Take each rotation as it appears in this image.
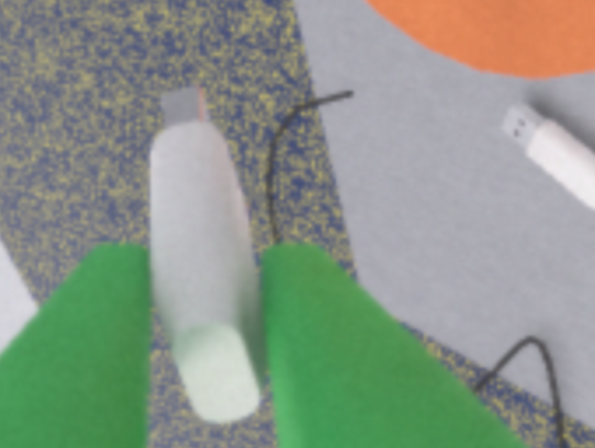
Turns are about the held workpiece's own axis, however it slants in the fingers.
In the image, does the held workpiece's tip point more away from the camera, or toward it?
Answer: Away

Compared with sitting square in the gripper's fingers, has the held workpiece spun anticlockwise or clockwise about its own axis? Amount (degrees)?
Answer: Anticlockwise, 16.7°

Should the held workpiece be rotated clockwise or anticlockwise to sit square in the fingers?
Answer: Clockwise
